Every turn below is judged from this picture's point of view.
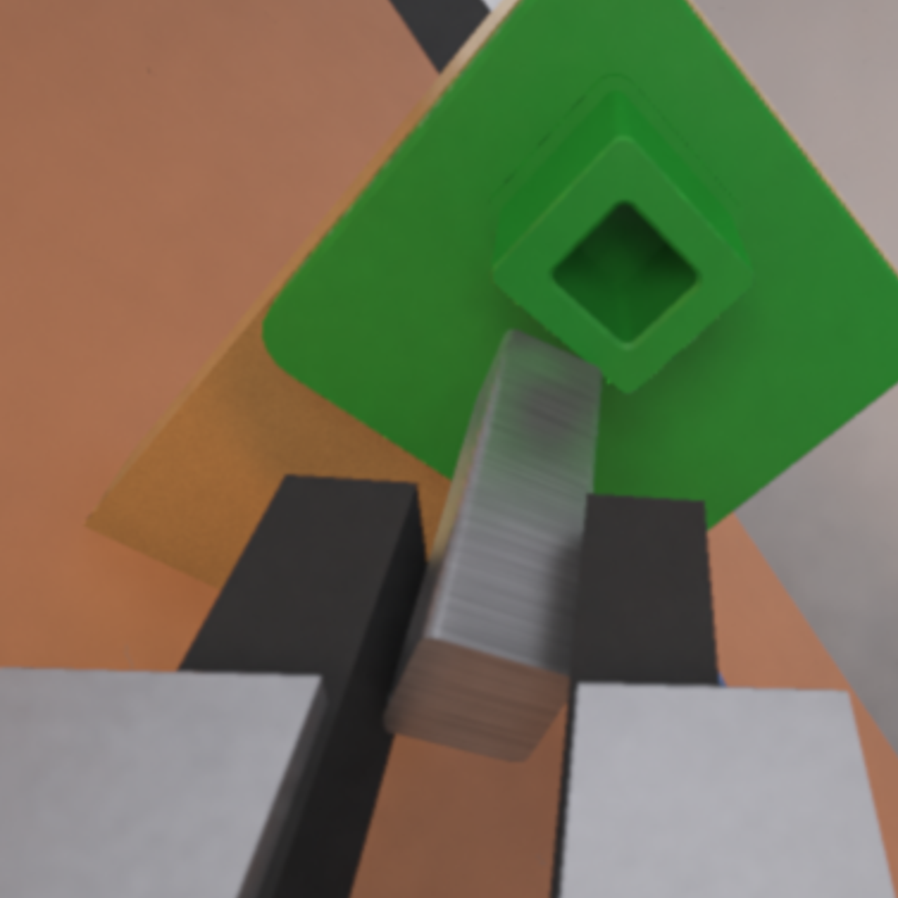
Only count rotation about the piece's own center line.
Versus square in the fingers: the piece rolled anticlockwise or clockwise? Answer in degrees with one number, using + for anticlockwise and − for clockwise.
-22
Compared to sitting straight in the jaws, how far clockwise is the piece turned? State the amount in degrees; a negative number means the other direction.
22
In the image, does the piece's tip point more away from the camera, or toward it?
Away
